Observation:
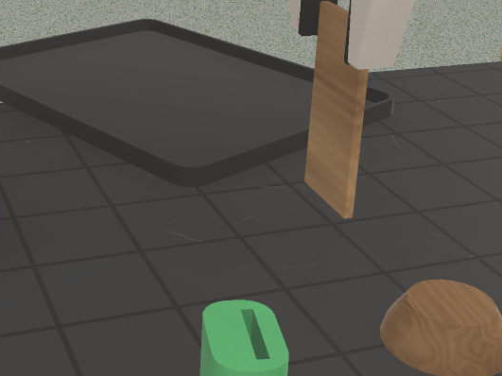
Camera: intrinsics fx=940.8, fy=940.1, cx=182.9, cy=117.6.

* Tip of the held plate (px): (327, 199)
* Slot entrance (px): (254, 333)
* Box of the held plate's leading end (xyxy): [304, 181, 352, 219]
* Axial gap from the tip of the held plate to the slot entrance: 41.8 mm
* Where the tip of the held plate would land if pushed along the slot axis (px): (314, 331)
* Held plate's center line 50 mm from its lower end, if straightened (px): (345, 20)
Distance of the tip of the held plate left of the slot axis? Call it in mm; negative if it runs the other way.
-16.8
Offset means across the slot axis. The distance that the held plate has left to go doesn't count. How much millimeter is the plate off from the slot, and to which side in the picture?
16.8 mm to the right
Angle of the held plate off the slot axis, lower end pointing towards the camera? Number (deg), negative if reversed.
0
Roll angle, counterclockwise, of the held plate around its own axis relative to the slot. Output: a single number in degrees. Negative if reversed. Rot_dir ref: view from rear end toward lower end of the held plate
12
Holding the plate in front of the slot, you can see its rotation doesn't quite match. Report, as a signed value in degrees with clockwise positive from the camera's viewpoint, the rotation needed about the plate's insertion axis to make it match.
+12 degrees
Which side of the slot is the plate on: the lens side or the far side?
the far side
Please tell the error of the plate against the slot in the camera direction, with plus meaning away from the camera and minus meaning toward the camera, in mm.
+4.4 mm
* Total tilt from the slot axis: 0°
